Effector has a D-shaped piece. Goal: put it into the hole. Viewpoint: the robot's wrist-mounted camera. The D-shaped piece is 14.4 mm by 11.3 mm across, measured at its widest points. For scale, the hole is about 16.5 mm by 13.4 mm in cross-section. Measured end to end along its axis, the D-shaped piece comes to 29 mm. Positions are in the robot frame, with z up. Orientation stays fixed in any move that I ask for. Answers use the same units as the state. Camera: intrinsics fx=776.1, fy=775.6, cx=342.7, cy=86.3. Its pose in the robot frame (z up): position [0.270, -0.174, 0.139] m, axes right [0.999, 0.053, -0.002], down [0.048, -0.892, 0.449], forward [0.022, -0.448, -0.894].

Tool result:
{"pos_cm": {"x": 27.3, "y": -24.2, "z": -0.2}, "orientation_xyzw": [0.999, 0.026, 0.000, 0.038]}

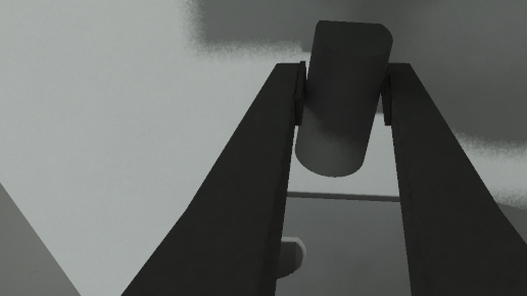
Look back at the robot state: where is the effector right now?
{"x": 27.3, "y": -24.2, "z": -0.2}
